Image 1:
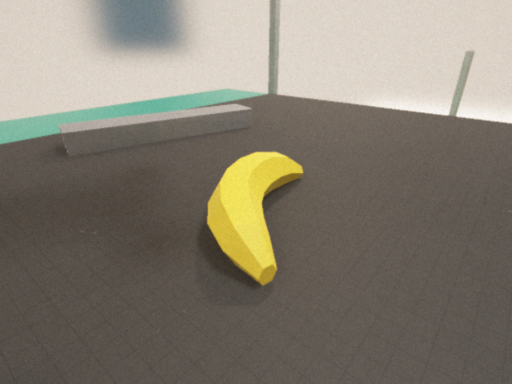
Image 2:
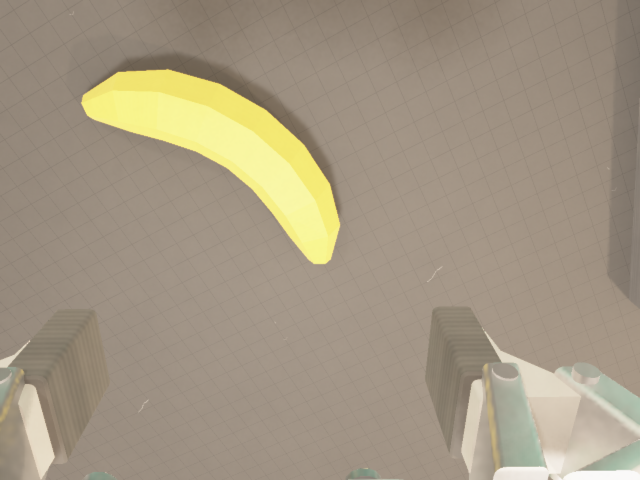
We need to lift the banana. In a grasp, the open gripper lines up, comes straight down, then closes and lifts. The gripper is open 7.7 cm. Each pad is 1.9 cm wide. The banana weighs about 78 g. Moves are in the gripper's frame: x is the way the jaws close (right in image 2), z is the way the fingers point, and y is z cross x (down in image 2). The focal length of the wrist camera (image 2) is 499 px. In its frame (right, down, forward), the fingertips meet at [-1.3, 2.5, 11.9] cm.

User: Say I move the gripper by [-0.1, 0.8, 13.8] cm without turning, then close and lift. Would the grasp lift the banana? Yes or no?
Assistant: Yes
